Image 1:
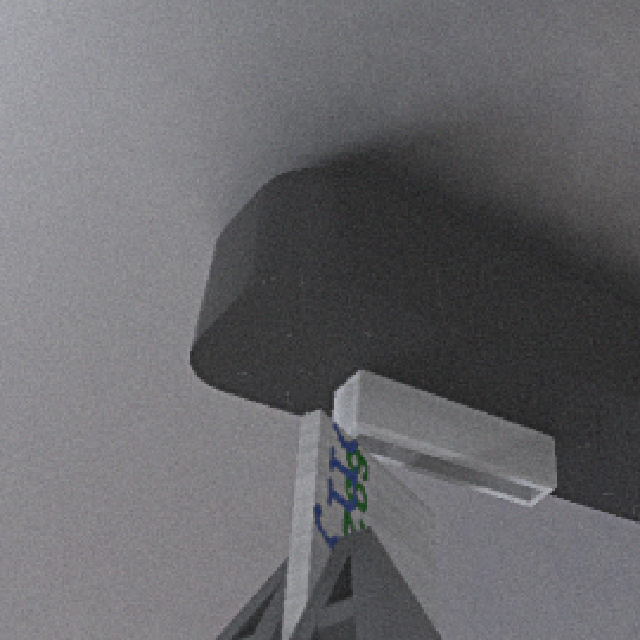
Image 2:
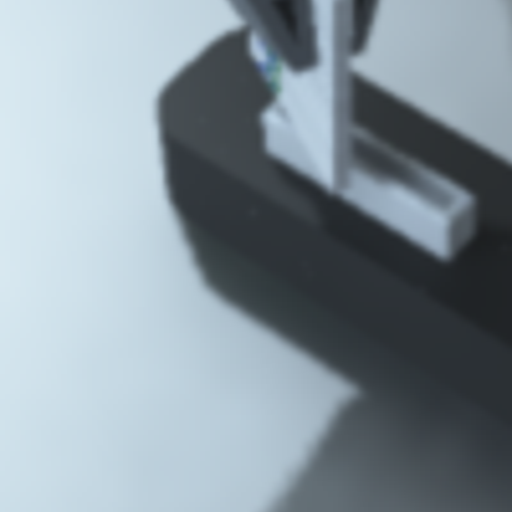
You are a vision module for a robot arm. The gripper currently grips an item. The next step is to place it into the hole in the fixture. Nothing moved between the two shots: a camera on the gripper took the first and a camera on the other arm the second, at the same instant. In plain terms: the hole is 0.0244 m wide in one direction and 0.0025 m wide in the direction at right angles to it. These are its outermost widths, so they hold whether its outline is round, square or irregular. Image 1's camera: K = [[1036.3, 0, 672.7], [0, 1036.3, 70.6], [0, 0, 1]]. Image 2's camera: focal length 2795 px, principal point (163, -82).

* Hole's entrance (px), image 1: (449, 469)
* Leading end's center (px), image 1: (373, 466)
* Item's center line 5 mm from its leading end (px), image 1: (371, 510)
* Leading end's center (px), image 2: (299, 119)
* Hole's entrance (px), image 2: (367, 152)
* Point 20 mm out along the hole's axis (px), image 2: (362, 34)
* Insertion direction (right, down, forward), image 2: [0.08, 0.71, 0.70]
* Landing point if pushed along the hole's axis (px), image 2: (300, 126)
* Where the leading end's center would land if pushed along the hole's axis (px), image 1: (373, 455)
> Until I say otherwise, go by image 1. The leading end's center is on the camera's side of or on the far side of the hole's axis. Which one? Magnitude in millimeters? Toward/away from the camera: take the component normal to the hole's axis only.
3.5 mm to the camera's side
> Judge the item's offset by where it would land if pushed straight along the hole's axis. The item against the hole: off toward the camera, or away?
toward the camera
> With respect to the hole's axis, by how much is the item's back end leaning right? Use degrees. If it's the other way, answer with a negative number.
2.1
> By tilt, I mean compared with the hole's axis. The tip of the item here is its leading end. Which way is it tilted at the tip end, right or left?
left
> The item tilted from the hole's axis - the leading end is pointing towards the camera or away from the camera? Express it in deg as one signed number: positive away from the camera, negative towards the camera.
1.1
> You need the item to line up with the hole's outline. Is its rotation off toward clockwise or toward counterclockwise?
It's off toward clockwise.
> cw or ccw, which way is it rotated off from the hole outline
cw
